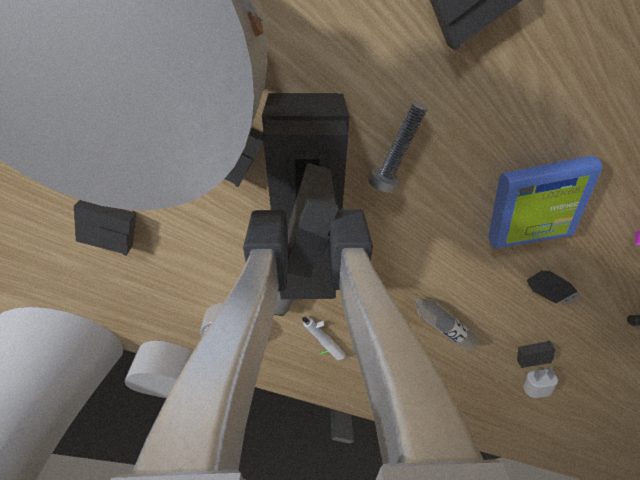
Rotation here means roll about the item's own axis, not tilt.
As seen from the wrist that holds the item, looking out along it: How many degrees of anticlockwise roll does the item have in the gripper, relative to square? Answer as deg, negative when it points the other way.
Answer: -17
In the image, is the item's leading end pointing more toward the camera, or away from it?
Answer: away
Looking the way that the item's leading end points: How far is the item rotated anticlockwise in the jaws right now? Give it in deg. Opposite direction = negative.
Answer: -17
